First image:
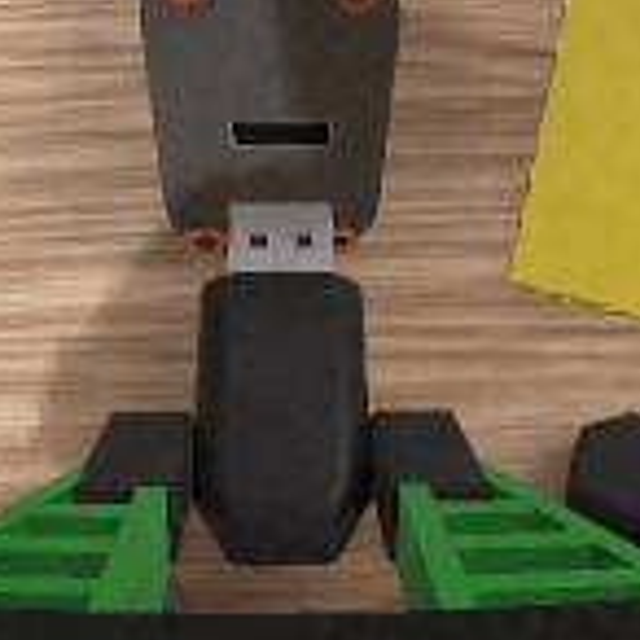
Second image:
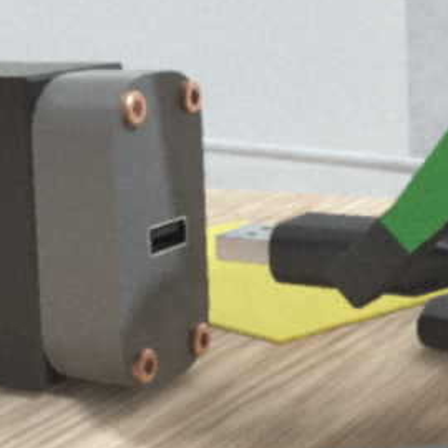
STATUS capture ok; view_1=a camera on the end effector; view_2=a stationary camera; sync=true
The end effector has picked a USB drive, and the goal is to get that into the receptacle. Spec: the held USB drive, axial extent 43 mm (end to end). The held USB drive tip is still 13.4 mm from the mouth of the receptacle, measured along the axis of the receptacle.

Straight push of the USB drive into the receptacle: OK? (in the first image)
Yes. It's lined up and straight, so guide it straight in.
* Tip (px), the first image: (280, 213)
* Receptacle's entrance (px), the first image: (281, 132)
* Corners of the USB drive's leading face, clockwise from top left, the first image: (230, 202), (331, 201), (330, 224), (231, 225)
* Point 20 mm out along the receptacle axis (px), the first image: (281, 258)
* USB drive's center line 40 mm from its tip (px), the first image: (282, 529)
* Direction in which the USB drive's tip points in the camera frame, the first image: [-0.03, -0.85, 0.52]
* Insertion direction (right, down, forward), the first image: [-0.03, -0.85, 0.52]
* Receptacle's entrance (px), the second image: (168, 236)
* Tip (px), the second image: (231, 241)
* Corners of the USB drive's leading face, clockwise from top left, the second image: (213, 235), (247, 222), (248, 247), (214, 260)
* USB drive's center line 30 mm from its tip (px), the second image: (389, 255)
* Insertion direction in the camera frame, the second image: [-0.83, -0.01, 0.56]
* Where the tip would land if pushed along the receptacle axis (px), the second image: (167, 235)
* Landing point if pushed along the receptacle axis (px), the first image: (280, 132)
